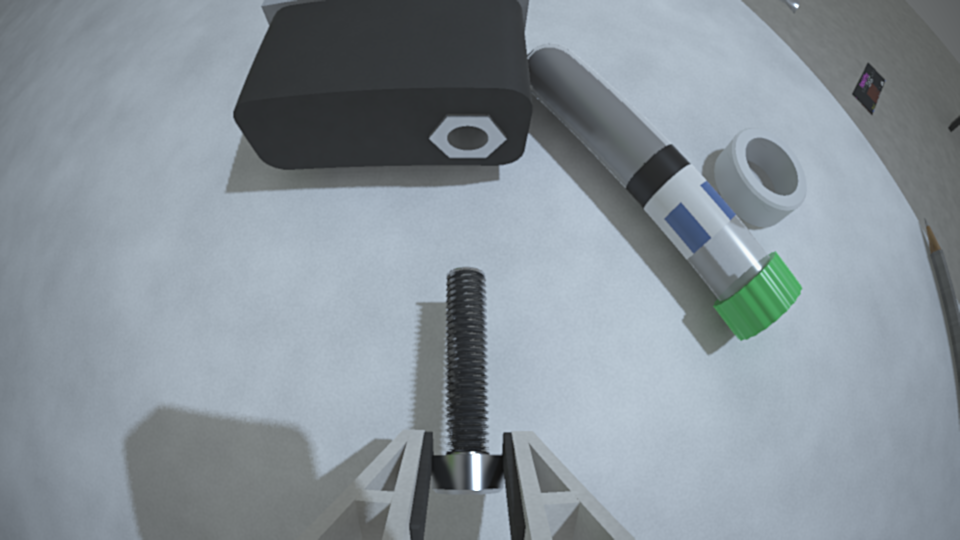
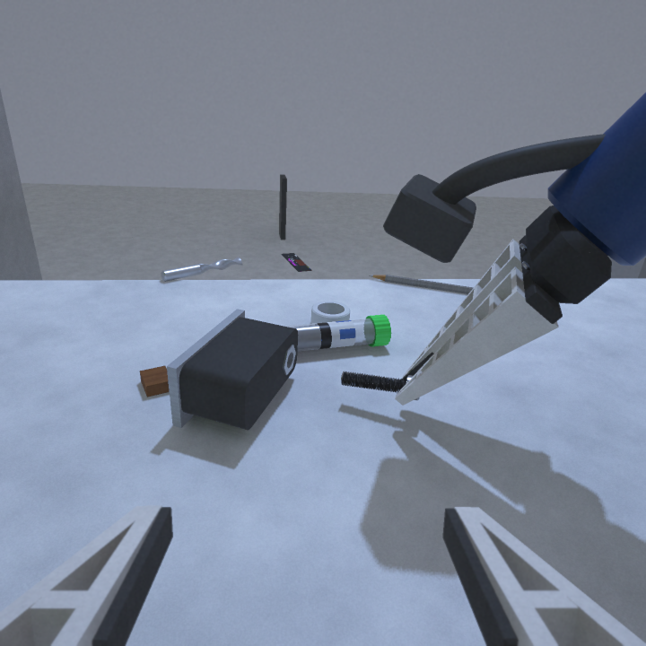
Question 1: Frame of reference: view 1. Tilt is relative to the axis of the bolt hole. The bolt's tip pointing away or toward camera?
away
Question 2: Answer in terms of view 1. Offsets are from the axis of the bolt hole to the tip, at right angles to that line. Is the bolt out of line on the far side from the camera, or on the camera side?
On the far side from the camera, 4.4 mm.
